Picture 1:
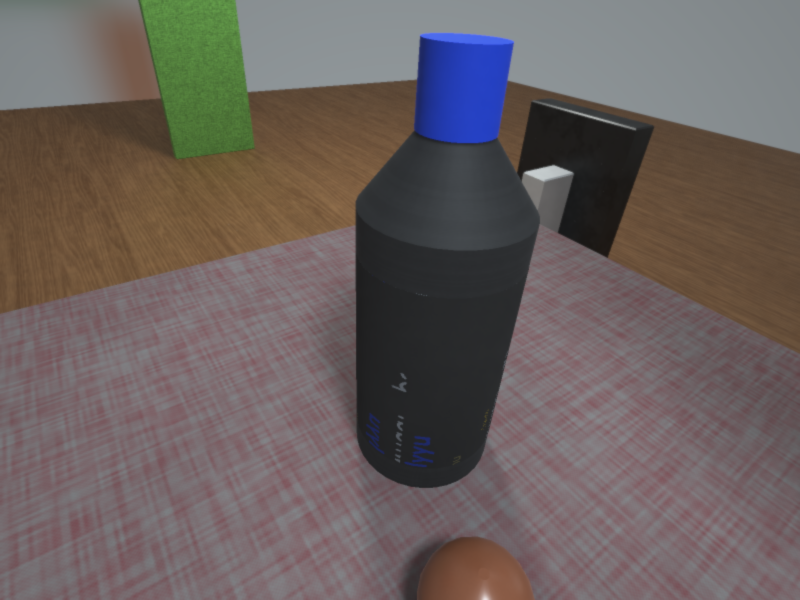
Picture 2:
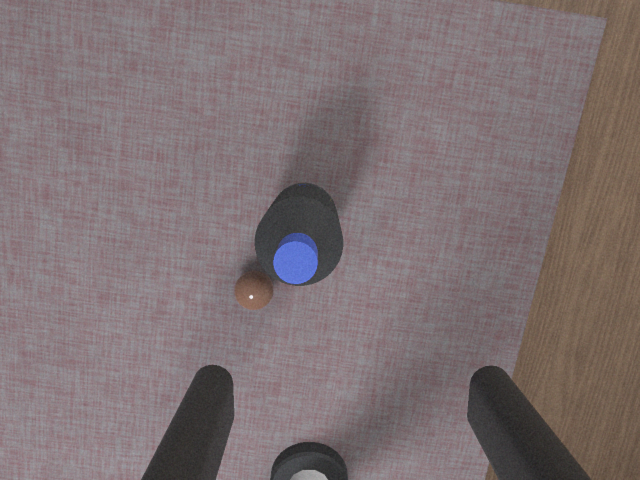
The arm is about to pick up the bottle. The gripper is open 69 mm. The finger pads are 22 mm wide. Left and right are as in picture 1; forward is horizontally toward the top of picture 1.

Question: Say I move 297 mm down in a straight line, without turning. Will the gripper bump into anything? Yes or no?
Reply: Yes
